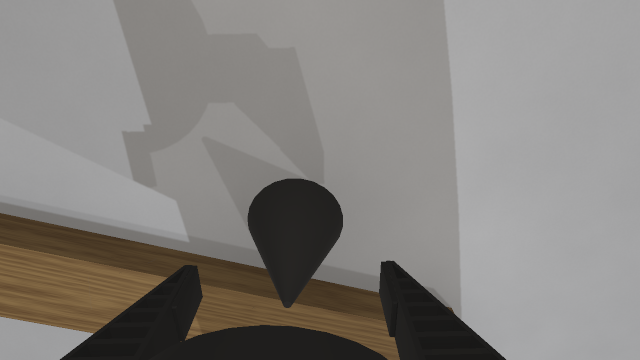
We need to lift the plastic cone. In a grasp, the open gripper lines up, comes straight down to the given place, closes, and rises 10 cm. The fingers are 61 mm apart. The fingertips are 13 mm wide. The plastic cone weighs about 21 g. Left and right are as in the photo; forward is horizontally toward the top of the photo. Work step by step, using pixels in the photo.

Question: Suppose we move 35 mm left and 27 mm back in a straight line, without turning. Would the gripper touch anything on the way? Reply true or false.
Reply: Path of the gripper's tip: (290, 279) to (197, 338)
Height above the table: 36 mm to 36 mm
Nothing is in the way.
Answer: false
